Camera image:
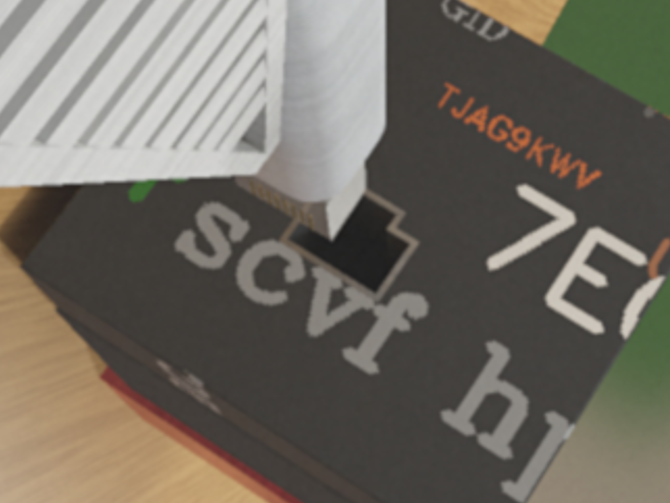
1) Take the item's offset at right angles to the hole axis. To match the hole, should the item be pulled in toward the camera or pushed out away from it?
Pulled in

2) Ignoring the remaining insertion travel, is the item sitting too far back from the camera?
Yes.

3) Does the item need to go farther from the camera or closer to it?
Closer to the camera, by 1.0 mm.

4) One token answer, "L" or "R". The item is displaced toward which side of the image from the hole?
L

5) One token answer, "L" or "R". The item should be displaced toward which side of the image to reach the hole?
R
